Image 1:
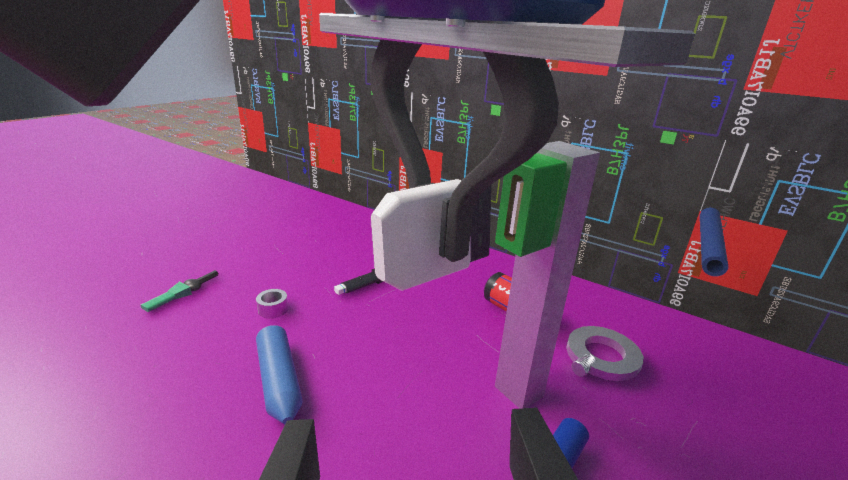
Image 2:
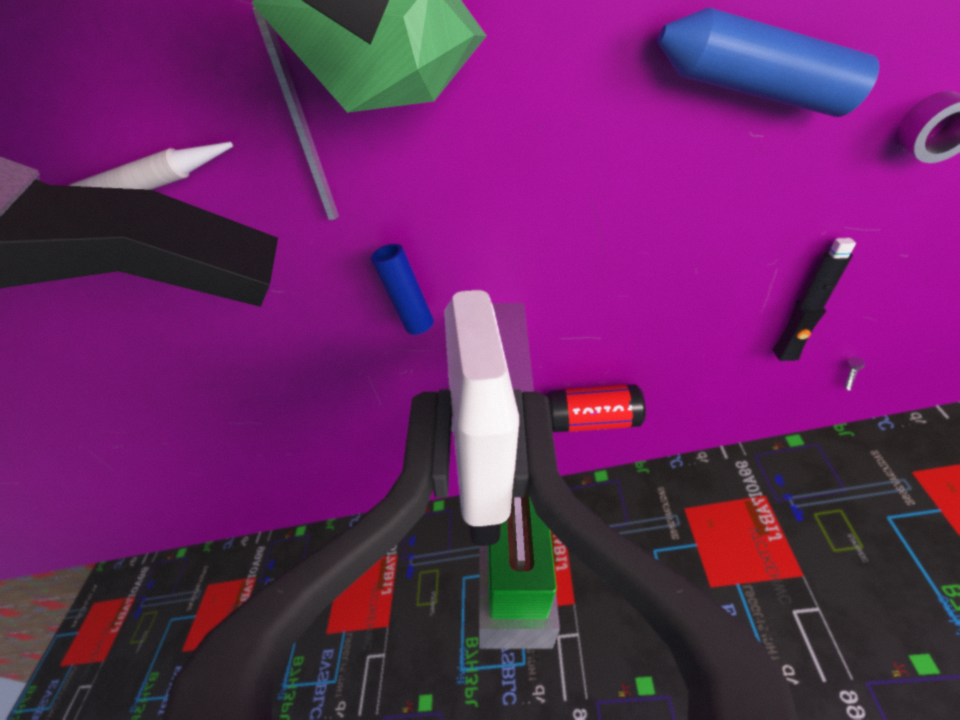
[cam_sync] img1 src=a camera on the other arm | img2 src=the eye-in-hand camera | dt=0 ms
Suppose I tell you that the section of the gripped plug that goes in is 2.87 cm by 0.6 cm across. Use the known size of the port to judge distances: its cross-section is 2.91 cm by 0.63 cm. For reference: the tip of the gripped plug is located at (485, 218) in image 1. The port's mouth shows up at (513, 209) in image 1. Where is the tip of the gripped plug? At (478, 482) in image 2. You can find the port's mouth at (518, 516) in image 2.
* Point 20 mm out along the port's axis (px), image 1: (477, 219)
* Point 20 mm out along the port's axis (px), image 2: (523, 476)
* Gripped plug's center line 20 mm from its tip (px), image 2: (477, 426)
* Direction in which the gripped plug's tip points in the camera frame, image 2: [0.00, 0.72, 0.70]
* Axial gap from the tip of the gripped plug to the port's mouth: 27 mm
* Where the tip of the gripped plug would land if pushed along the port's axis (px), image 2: (478, 538)
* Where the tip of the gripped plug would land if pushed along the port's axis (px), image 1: (536, 204)

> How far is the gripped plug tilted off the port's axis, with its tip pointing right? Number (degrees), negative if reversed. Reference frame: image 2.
0

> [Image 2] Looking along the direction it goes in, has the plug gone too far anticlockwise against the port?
Yes

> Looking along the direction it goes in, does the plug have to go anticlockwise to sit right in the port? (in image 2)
No

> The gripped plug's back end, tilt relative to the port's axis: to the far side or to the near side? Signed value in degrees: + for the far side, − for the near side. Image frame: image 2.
0

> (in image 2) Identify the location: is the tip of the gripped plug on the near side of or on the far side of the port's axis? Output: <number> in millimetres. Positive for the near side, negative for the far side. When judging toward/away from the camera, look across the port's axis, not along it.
7

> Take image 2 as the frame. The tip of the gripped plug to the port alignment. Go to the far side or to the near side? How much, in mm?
7 mm to the far side

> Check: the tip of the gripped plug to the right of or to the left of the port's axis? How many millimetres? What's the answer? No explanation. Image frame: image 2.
10 mm left

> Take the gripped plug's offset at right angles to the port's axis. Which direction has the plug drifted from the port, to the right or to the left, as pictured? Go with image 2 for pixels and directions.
It has drifted to the left.

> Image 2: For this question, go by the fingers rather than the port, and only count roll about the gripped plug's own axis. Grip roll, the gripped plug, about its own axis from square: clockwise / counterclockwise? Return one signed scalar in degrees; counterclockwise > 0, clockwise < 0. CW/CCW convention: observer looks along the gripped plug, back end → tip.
7

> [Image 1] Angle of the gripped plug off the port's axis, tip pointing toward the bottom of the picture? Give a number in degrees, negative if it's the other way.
0
